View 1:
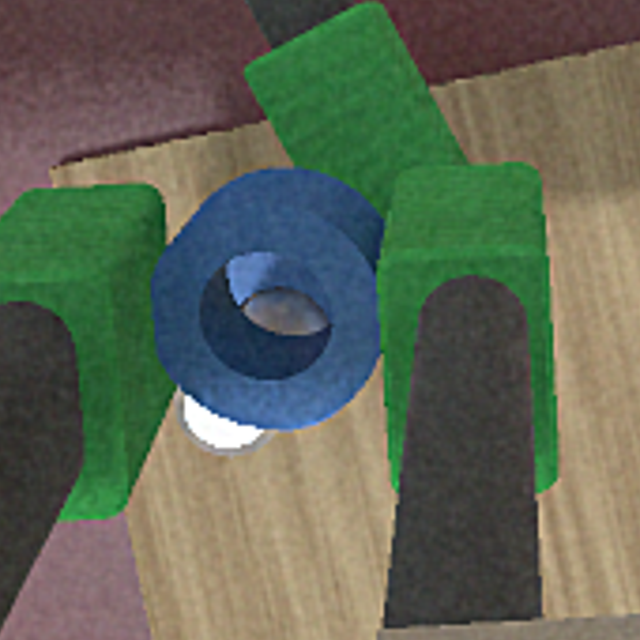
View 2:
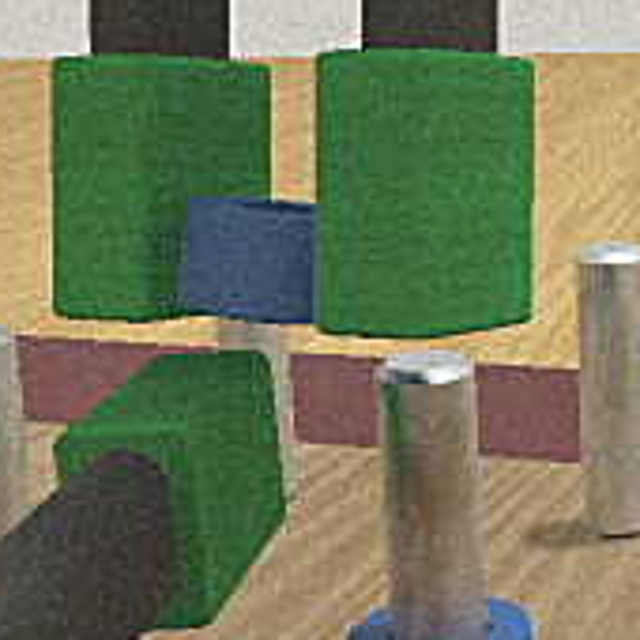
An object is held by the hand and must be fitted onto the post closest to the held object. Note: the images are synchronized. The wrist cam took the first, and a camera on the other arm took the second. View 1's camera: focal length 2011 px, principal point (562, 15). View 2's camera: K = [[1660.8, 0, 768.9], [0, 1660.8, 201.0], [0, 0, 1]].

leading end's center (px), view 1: (291, 275)
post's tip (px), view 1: (227, 403)
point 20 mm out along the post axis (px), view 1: (168, 476)
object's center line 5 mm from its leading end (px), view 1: (275, 300)
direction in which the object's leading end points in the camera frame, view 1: [0.07, -0.21, 0.97]
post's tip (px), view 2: (424, 359)
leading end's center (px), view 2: (280, 310)
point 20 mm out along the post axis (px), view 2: (410, 118)
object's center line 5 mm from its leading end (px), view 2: (287, 246)
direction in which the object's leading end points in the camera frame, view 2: [-0.12, 0.99, 0.05]
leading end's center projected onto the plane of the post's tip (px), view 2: (286, 385)
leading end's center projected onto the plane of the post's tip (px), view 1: (303, 261)

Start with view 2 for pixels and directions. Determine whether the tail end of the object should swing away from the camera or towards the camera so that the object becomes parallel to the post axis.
towards

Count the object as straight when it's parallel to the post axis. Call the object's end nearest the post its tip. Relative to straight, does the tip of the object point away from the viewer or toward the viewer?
toward

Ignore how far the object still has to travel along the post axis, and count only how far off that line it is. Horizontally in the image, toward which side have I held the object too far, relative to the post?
The left.

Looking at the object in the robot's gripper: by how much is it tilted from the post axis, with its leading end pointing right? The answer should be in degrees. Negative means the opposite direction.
-9

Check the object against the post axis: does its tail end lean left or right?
right

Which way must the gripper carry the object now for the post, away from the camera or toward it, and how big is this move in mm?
Away from the camera, 4.0 mm.

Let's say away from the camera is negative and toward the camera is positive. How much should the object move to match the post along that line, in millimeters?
-4.0 mm

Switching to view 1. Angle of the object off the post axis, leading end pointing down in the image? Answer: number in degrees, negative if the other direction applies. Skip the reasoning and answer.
-10

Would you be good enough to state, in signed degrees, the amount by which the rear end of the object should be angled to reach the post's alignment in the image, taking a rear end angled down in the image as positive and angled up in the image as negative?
-10°
